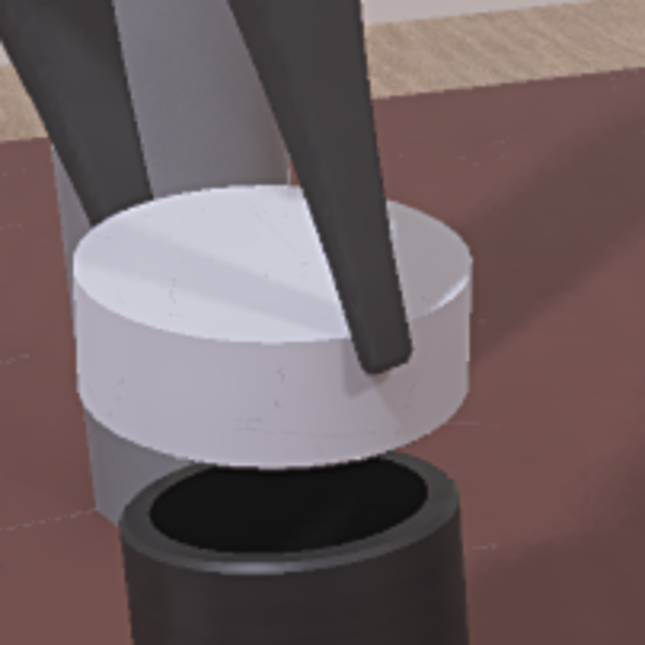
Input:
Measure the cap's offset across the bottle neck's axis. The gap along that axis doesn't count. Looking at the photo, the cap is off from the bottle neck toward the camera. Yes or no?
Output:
No

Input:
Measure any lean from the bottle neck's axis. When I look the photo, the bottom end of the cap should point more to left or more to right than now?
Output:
right

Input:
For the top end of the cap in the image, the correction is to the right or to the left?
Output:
left

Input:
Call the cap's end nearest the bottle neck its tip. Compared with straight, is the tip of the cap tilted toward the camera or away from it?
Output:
The tip is tilted 8° away from the camera.

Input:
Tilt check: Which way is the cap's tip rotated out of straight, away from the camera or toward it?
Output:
The tip is rotated 8° away from the camera.
